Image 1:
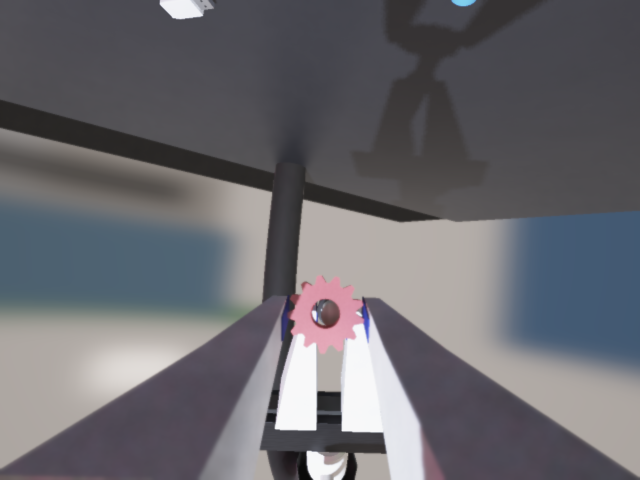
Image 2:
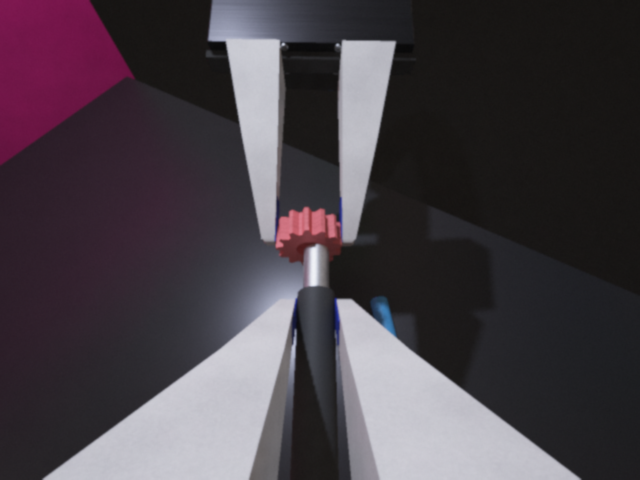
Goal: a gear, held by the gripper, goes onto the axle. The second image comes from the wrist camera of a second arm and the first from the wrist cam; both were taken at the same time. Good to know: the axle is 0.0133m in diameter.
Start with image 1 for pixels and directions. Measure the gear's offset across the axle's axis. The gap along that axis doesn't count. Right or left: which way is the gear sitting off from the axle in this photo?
left
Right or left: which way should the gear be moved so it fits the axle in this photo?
right
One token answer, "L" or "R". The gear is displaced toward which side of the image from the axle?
L
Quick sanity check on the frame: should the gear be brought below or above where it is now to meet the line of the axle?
Below
